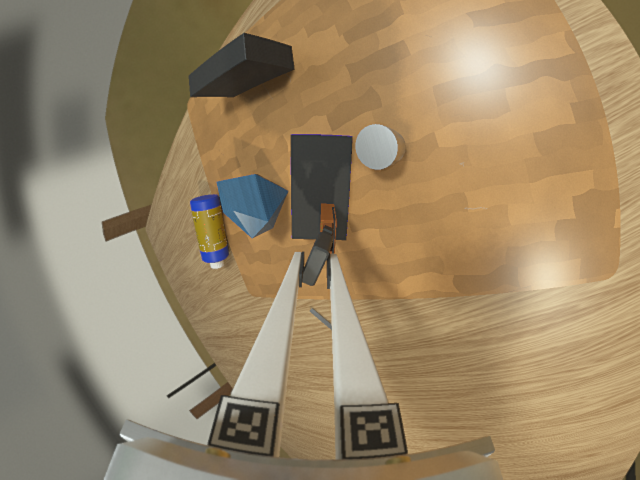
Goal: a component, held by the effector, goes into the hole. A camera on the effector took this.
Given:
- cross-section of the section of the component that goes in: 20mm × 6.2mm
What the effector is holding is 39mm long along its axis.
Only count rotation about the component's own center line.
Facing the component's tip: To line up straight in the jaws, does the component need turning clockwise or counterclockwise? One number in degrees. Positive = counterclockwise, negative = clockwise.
-18.3
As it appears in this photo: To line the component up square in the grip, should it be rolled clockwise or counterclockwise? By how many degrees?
Counterclockwise, 18.3°
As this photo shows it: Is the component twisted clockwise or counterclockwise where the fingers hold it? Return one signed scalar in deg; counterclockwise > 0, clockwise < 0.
-18.3
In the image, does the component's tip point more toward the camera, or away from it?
Away
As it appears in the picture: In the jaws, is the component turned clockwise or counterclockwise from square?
Clockwise
